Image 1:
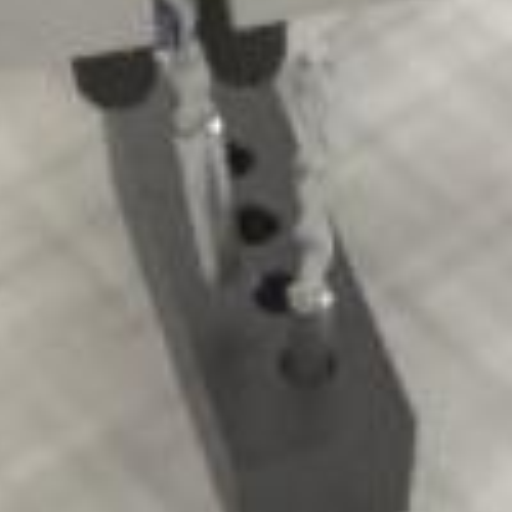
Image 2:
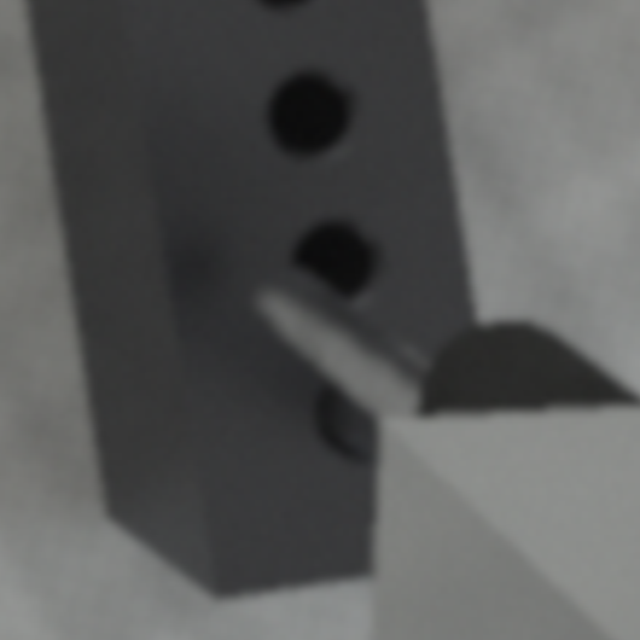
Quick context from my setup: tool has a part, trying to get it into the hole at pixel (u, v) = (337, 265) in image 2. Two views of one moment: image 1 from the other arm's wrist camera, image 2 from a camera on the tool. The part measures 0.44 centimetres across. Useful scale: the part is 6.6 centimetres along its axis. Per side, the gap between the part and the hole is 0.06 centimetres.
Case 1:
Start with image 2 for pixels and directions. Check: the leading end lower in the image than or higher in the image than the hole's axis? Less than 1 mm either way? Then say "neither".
lower
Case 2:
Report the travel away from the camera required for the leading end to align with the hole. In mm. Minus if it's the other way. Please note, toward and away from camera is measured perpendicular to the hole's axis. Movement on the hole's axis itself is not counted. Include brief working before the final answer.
Image 2: leading end at [285, 298], hole at [337, 265]
Image 1: leading end at [222, 271], hole at [280, 291]
Let g be the gap along the axis, d the offset away from image 2's camera, and s the offset downward in image 2
s ≈ 3.3 mm
In image 2 it looks -2.3 mm out along the axis: 0.46 g + 0.89 d - 0.02 s = -2.3
In image 1 it looks 2.2 mm out along the axis: 0.6 g - 0.16 d - 0.79 s = 2.2
Solving: g = 6.5 mm, d = -5.8 mm
So: 5.8
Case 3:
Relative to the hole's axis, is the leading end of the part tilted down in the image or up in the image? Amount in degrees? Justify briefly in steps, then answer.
Leading end at [285, 298]
10 mm back along its center line: [347, 346]
If it were straight, that would be at [360, 327]
The difference has a component of 22.7 px down in the image
At about 16.18 px/mm, that's 22.7 / 16.18 = 1.4 mm
Its rear end leans asin(1.4 / 10) = 8° that way, so its leading end points up in the image
So: up, 8°
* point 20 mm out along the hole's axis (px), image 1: [279, 177]
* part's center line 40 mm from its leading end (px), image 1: [184, 53]
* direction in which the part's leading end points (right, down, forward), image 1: [0.08, 0.46, 0.89]
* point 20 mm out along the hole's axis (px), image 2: [500, 321]
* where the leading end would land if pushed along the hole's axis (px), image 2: [242, 281]
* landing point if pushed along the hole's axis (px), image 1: [224, 305]
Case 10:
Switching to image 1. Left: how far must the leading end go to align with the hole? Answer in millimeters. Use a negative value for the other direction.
-6.4
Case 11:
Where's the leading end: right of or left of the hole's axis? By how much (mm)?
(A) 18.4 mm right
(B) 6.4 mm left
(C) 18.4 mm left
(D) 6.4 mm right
B
